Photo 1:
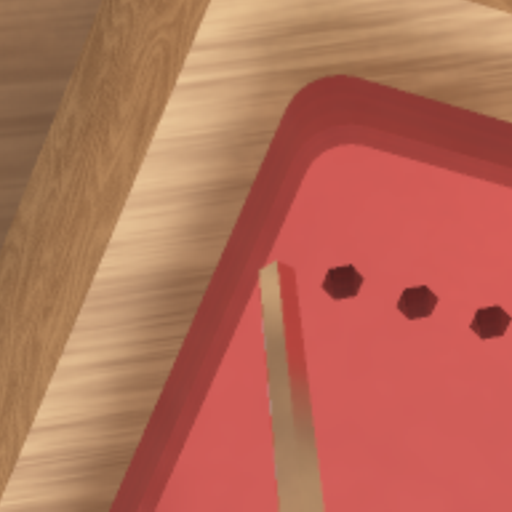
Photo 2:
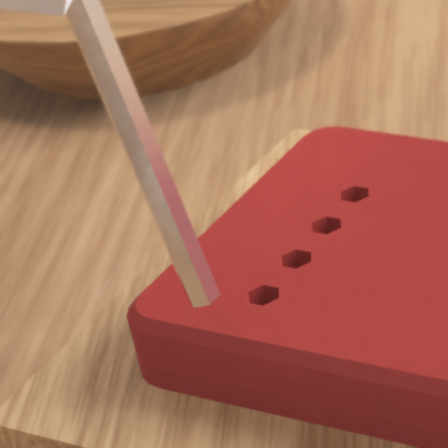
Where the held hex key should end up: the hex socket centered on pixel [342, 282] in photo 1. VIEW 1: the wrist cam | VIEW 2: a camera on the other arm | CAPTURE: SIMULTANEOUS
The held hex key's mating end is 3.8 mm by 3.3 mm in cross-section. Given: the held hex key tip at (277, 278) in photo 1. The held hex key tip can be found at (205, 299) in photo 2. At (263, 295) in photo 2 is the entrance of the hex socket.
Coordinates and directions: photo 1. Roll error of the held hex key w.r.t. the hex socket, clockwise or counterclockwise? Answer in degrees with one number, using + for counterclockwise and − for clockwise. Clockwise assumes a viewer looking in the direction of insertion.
22
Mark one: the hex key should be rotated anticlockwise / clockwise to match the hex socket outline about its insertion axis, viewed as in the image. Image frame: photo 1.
clockwise
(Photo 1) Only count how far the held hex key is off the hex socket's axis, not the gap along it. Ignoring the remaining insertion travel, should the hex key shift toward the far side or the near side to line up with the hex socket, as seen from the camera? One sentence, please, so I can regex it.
It should shift toward the far side.
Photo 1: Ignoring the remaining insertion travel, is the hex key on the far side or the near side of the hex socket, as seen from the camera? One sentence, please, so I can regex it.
It is on the near side.
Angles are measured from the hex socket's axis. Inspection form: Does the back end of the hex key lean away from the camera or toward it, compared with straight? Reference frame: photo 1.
The back end leans 9° toward the camera.
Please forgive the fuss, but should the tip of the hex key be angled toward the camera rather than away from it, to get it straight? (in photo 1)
Yes
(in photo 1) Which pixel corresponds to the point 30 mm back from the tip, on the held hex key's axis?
(300, 502)
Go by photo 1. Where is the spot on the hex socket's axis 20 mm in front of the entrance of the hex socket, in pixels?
(369, 446)
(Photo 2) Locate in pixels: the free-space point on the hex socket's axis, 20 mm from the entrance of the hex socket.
(234, 148)
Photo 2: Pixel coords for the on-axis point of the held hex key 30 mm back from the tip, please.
(107, 66)
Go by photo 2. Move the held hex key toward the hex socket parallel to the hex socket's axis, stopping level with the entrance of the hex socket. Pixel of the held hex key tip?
(212, 331)
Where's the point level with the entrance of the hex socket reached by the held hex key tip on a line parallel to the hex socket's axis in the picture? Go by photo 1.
(273, 244)
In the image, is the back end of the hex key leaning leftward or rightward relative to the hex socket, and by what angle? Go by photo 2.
Leftward, 9°
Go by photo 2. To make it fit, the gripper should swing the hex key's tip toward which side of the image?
Left
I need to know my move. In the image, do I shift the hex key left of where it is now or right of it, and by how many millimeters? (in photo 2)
Right of it, 6.5 mm
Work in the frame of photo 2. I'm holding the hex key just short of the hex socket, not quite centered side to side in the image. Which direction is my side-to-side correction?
Rightward.
